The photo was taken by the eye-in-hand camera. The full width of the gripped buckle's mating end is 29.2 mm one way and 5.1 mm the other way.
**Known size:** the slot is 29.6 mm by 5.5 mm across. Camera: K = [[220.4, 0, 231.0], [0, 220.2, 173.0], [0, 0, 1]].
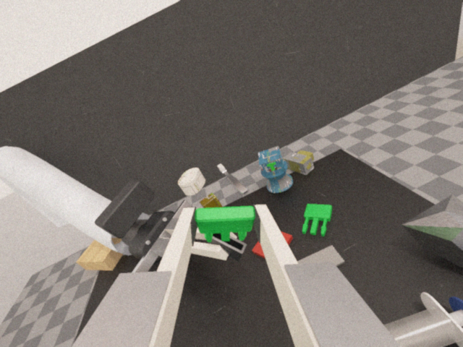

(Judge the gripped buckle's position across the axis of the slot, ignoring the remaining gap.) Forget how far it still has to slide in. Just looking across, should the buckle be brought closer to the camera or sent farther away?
farther away
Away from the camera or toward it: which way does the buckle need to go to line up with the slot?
away
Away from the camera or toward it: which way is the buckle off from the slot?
toward
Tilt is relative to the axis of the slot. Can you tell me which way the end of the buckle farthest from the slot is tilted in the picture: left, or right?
Left
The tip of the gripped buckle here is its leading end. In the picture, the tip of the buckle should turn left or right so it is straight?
left
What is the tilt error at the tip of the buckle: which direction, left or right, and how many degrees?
Right, 3°
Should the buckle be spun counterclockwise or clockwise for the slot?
Clockwise
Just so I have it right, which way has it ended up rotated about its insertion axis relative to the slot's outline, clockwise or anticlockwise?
Anticlockwise
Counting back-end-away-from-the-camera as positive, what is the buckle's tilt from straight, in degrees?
-4 degrees
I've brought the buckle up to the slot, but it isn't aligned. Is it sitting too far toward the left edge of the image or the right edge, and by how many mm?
The left edge, 1.3 mm
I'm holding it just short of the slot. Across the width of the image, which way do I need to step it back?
To the right.
